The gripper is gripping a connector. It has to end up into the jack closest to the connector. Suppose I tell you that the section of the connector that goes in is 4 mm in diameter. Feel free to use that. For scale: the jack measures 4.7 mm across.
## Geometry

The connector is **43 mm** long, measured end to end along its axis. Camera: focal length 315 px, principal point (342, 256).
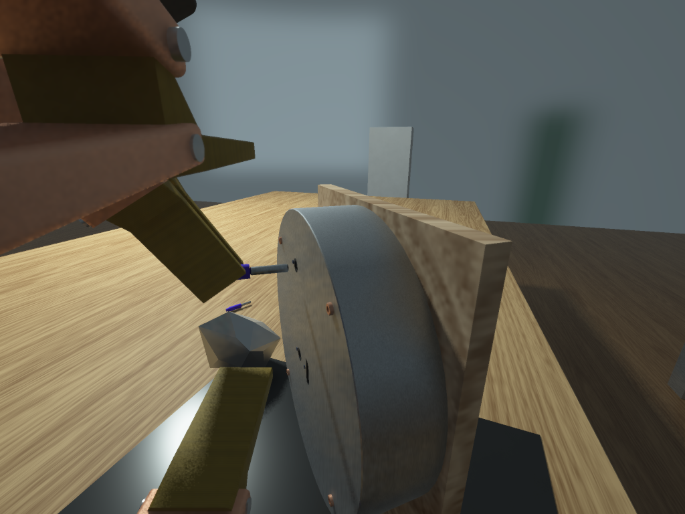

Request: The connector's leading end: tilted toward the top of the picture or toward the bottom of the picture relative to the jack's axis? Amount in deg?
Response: down, 2°
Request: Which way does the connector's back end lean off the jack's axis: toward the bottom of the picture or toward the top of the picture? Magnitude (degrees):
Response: up, 2°
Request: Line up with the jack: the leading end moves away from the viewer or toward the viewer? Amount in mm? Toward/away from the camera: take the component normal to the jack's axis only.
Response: Can't tell exactly from this view: somewhere between 9 mm toward and 1 mm away. I'd look again from closer, or from another side.
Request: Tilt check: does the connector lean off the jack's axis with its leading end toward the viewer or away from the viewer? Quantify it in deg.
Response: Unclear from this view: probably between 13° toward and 16° away. A closer look or another angle would help.
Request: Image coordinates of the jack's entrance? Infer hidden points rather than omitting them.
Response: (295, 265)
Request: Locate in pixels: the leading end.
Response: (288, 267)
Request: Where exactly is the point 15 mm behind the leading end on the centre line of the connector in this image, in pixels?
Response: (256, 270)
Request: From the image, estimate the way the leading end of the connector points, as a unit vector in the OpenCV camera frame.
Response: [0.96, -0.08, 0.28]
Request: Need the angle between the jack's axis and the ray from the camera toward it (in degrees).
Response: 78°
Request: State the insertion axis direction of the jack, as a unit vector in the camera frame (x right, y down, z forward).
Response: [0.93, -0.11, 0.34]
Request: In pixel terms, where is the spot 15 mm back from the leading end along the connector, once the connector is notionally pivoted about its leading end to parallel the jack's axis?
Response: (256, 271)
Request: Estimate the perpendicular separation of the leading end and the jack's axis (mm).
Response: 1 mm
